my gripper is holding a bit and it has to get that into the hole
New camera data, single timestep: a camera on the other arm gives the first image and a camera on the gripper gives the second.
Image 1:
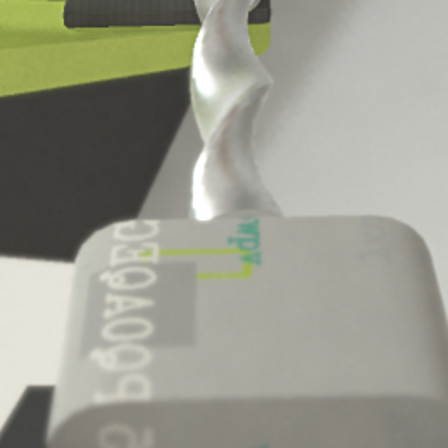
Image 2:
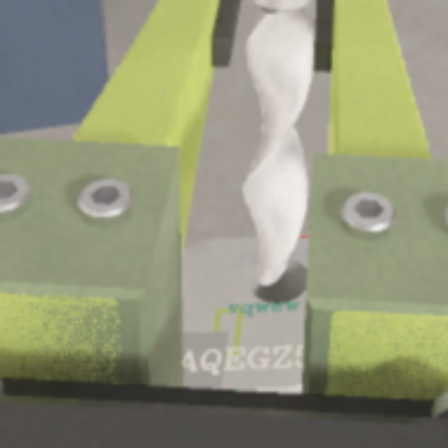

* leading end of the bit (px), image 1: (236,228)
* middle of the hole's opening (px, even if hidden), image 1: (308,288)
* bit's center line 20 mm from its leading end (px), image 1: (233,119)
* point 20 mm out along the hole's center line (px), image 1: (297,185)
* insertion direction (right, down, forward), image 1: [0.01, 0.68, -0.73]
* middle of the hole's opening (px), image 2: (280,280)
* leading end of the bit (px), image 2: (273,262)
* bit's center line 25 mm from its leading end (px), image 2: (276,141)
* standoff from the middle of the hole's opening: 11.0 mm
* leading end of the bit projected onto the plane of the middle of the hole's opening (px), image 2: (279,311)
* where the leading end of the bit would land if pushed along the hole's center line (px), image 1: (238,288)
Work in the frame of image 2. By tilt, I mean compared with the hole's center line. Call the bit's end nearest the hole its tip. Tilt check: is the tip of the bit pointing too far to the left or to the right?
left
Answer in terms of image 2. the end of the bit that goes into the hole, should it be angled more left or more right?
right
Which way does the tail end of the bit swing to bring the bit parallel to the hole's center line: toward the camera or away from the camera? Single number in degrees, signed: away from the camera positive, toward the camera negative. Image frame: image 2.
+1
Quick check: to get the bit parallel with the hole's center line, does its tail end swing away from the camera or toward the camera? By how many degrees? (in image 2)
away, 1°
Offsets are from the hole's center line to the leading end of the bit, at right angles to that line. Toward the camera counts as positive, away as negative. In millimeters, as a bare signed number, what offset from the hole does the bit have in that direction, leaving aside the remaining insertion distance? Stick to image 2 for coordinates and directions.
7.1
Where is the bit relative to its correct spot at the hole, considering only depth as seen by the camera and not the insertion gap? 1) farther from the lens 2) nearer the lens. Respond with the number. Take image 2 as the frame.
2
